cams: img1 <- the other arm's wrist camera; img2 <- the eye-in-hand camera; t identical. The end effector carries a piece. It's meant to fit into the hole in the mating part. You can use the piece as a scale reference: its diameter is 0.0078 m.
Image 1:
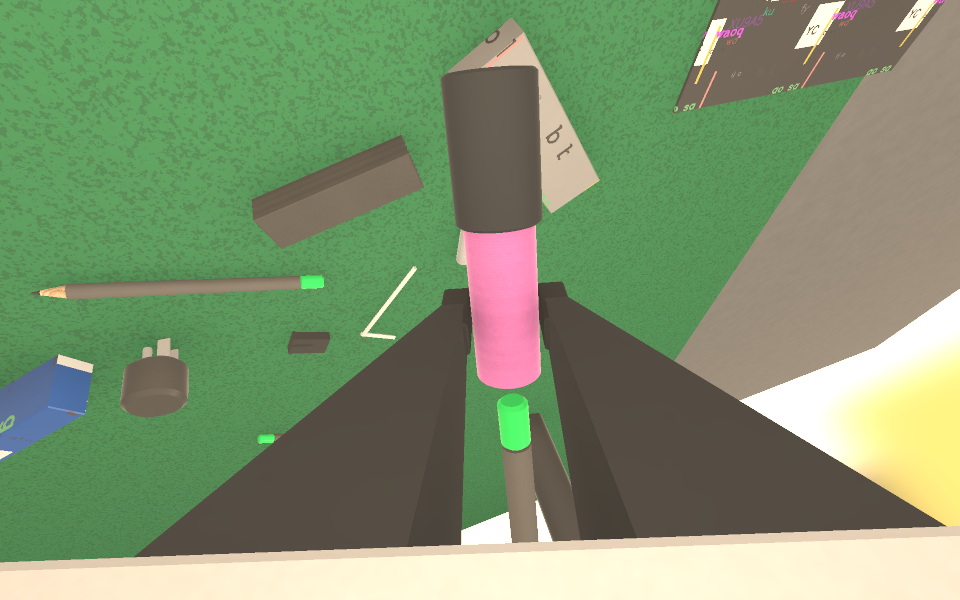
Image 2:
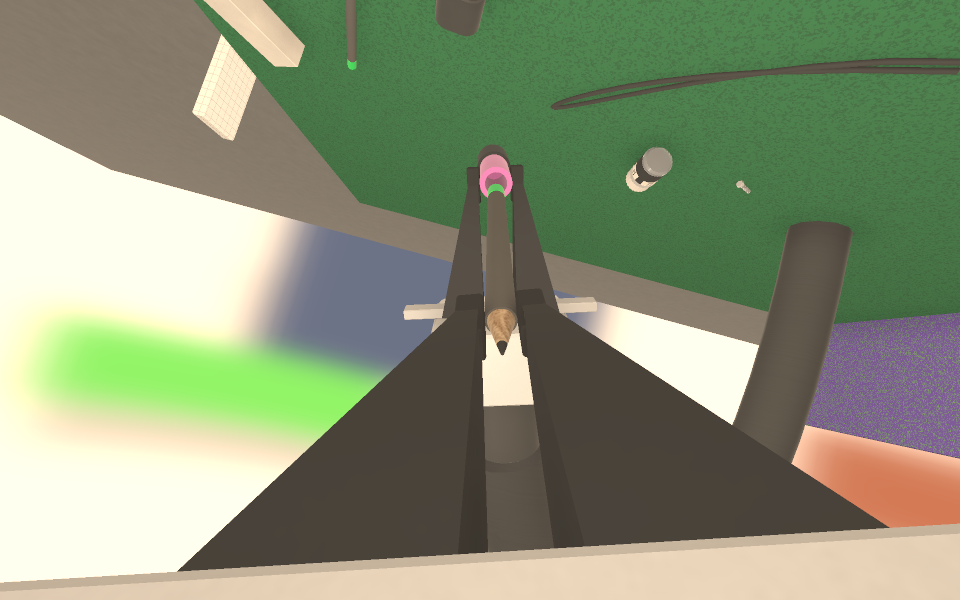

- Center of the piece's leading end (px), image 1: (512, 400)
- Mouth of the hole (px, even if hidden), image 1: (508, 370)
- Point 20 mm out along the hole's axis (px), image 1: (513, 435)
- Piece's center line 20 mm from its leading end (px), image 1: (518, 463)
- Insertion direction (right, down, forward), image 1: [-0.08, -0.92, -0.38]
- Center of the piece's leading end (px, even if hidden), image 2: (496, 191)
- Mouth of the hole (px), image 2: (496, 183)
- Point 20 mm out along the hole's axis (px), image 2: (497, 193)
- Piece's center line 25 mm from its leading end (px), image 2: (496, 206)
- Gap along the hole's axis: 7.3 mm
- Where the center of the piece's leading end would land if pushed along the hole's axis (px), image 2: (495, 188)
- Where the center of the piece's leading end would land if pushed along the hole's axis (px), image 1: (510, 375)

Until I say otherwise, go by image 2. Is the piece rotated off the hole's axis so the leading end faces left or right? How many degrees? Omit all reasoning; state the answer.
Right, 1 degree

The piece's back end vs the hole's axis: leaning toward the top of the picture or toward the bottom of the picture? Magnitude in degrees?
Down, 1 degree

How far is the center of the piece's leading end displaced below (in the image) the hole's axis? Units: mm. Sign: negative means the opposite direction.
2.1

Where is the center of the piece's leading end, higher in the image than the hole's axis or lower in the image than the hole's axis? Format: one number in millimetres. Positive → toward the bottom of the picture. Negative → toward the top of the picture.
2.1

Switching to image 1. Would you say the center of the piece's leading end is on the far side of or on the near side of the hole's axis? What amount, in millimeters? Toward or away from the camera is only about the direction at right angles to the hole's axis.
Near side, 2.1 mm
